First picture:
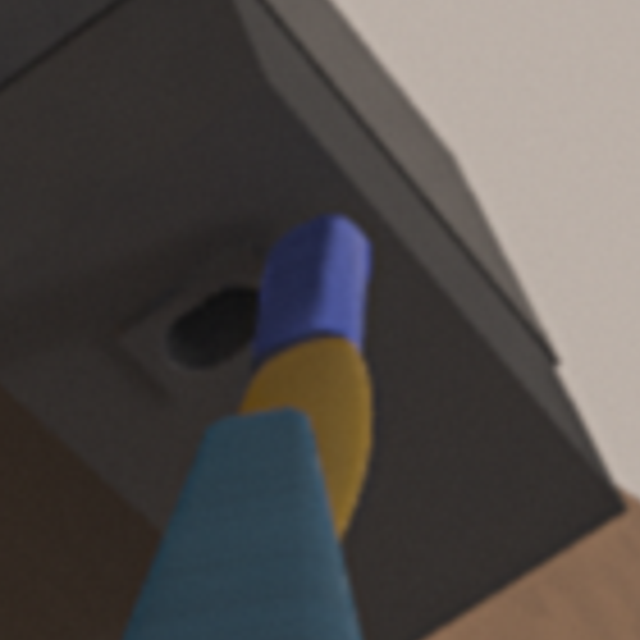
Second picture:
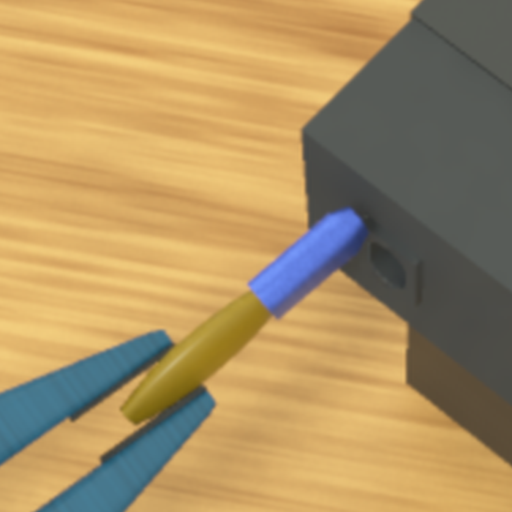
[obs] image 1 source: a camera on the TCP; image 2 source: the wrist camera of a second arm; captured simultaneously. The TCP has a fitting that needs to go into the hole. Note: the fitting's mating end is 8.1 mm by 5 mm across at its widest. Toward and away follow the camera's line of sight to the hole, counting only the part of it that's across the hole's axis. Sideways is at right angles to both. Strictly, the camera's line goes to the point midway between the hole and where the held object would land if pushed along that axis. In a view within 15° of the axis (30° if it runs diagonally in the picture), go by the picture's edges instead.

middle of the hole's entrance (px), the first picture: (217, 329)
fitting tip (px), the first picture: (319, 238)
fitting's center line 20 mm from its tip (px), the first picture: (301, 404)
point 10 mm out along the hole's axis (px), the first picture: (245, 410)
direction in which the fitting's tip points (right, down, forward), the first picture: [0.08, -0.61, 0.79]
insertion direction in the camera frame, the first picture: [-0.22, -0.61, 0.76]
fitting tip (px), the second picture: (358, 219)
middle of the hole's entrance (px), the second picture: (386, 266)
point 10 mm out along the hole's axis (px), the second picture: (335, 319)
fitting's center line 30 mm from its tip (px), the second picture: (174, 377)
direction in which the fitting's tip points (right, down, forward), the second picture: [0.76, -0.65, 0.00]
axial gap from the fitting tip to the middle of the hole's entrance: 0.2 cm
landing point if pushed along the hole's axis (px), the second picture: (367, 210)
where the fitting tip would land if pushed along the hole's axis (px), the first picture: (314, 225)
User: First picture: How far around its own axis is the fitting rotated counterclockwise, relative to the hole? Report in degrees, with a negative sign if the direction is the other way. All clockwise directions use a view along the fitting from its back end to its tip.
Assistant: -3
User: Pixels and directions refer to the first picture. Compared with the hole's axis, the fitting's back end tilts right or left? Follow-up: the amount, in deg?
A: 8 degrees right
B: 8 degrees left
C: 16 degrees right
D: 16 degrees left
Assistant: D
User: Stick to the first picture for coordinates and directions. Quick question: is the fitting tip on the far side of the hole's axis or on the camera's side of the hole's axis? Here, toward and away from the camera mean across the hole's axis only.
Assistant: camera's side
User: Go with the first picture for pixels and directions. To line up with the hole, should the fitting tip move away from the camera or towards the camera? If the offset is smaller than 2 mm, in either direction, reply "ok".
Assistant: away
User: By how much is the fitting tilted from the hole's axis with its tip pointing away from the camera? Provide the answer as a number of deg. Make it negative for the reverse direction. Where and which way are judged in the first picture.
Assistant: +6
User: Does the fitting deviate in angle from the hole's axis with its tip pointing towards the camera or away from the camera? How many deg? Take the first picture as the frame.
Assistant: away, 6 degrees
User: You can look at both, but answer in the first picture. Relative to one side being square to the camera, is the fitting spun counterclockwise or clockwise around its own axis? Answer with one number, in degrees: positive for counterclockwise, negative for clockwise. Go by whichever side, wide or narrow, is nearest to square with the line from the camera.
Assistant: +36
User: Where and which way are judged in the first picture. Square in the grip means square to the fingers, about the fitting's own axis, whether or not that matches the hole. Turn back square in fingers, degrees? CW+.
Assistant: +19°
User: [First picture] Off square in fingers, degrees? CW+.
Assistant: -19°
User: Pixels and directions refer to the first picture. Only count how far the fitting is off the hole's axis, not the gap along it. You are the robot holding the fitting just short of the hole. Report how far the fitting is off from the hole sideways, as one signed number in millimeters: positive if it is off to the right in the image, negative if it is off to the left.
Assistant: +10 mm
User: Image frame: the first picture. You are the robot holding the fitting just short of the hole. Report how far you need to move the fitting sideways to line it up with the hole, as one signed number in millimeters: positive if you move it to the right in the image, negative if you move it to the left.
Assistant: -10 mm
